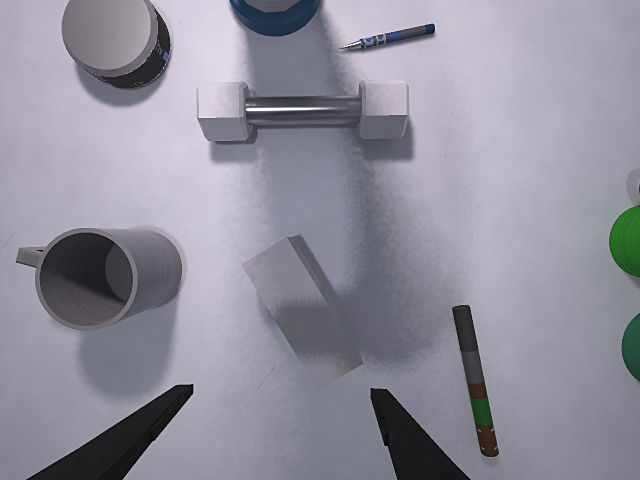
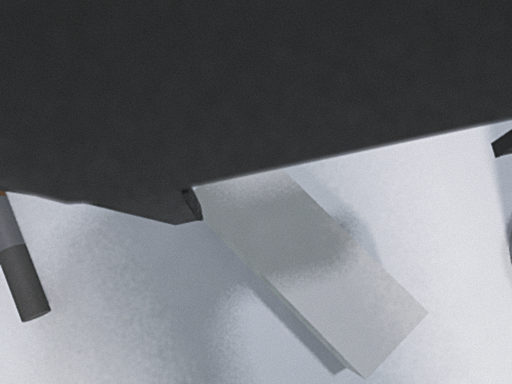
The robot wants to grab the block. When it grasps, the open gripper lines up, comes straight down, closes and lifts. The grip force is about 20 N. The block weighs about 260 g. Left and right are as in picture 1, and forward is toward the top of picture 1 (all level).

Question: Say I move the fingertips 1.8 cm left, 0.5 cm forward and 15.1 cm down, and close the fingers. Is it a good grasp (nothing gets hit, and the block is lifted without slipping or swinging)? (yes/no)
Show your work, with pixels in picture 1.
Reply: Open fingertips: (235, 309) and (327, 311)
Their height above the table: 2.9 cm
Way in: a finger hits the block at (328, 315).
Answer: no
